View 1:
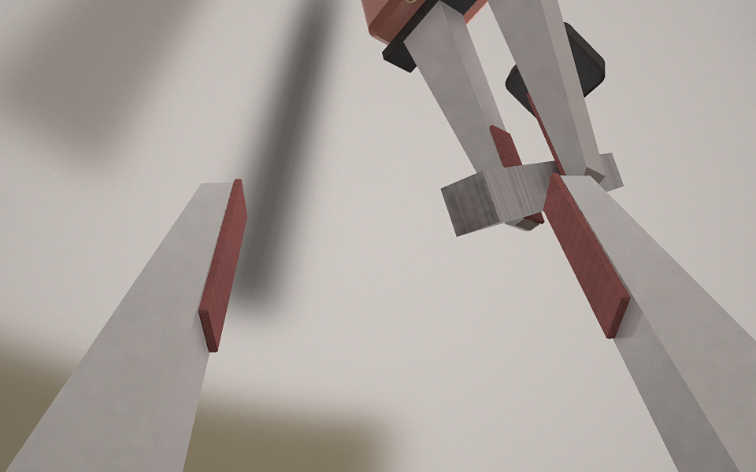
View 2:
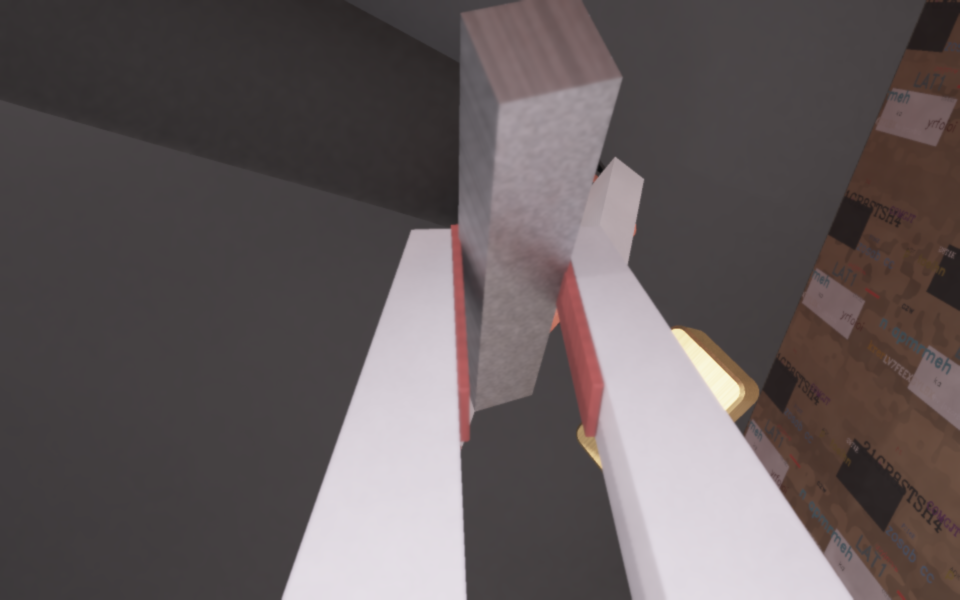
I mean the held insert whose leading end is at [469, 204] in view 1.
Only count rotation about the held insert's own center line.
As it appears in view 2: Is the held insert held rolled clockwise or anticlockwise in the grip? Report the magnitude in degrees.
15° anticlockwise
